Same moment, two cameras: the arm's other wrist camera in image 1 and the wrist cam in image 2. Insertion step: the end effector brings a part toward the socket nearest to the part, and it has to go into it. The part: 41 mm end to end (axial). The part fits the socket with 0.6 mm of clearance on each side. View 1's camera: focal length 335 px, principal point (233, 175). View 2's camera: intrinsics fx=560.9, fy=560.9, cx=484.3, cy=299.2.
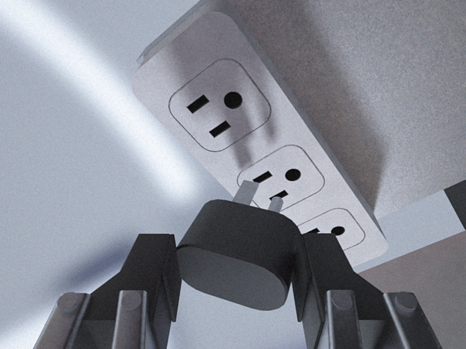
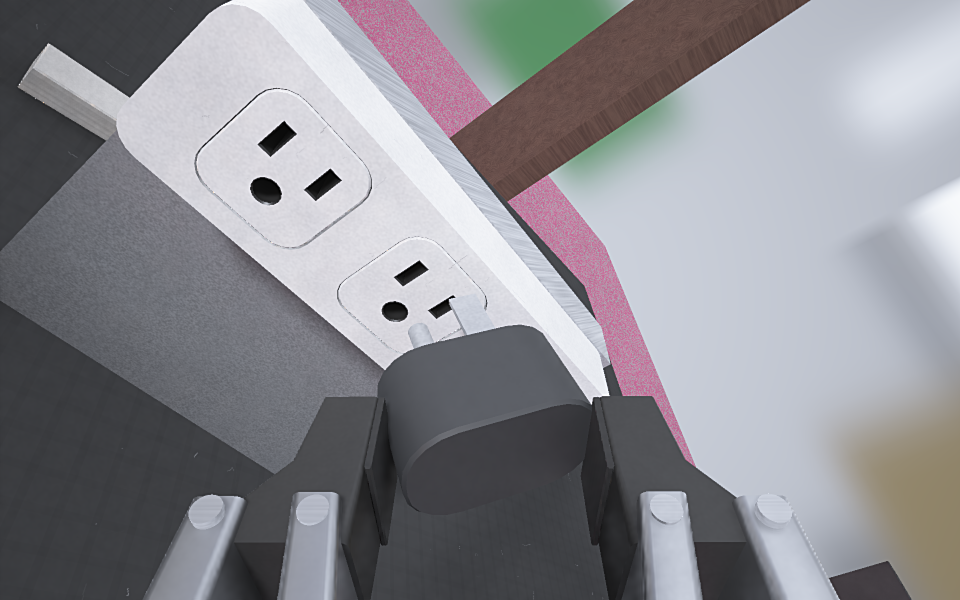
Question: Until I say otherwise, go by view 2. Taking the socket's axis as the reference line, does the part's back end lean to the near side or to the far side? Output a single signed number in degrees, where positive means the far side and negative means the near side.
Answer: -3.6
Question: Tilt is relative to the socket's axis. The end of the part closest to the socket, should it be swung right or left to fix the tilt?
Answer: It should be swung right.
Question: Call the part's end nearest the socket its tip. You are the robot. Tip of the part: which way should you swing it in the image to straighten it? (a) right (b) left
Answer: a
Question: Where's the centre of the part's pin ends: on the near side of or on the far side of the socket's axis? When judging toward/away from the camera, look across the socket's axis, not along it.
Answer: near side
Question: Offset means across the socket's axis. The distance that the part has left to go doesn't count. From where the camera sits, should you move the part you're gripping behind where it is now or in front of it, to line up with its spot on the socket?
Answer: Behind
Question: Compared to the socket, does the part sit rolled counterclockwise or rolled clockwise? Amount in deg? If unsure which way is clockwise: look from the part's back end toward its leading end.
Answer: 36.4 degrees clockwise
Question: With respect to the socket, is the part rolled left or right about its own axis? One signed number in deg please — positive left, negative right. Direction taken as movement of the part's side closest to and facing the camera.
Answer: -36.4
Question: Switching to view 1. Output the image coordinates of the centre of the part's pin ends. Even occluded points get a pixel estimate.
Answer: (263, 197)
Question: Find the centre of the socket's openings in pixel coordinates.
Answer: (280, 181)
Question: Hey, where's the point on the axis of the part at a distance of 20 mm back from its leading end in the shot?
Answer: (248, 232)
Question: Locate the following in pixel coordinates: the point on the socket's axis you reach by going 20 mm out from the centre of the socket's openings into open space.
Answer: (286, 214)
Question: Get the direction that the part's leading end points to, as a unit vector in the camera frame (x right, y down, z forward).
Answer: [0.34, -0.57, 0.75]
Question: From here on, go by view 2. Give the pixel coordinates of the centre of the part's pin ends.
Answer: (441, 324)
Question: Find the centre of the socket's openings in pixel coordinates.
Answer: (412, 300)
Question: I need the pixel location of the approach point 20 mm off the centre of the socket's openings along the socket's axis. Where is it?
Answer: (402, 355)
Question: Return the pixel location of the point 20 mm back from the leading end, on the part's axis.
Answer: (468, 381)
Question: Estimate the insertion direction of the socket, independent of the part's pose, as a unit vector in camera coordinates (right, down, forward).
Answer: [0.00, -0.60, 0.80]
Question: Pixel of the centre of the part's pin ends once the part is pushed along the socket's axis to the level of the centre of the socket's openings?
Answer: (444, 299)
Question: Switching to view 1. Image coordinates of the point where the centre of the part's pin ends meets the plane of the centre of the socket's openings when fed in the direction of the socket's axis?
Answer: (262, 182)
